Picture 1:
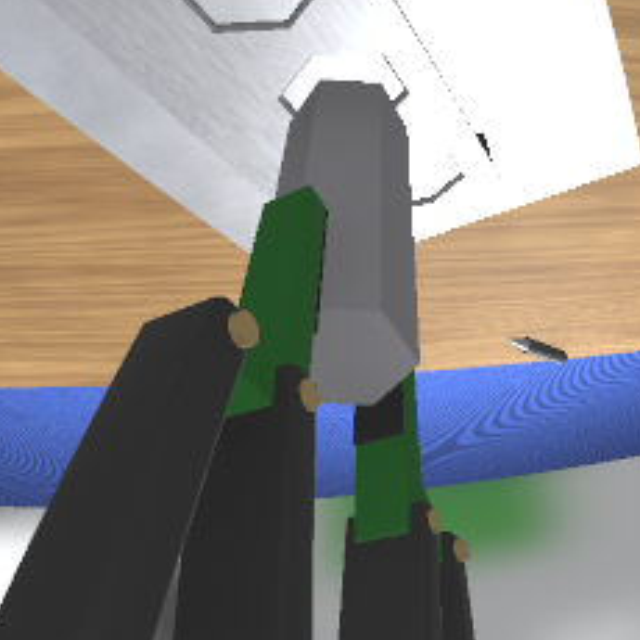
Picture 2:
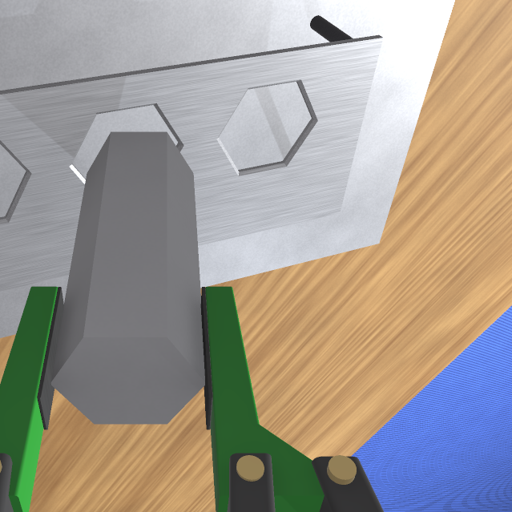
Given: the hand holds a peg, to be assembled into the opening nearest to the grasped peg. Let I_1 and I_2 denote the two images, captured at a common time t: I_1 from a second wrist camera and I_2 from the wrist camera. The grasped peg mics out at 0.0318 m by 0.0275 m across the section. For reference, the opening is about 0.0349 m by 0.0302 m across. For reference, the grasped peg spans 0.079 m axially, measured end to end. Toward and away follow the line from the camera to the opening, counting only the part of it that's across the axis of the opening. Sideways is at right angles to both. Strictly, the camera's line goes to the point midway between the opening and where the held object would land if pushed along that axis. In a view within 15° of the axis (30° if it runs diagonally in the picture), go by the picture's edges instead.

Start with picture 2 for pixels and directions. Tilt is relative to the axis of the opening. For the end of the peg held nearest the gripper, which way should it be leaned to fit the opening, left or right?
right

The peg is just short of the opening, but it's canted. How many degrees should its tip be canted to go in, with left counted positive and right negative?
+18°

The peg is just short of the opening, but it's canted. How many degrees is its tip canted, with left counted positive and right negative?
-18°

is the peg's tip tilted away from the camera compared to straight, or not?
yes

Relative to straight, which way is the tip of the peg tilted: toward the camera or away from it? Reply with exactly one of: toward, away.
away

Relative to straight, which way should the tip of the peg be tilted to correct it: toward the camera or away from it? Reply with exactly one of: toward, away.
toward
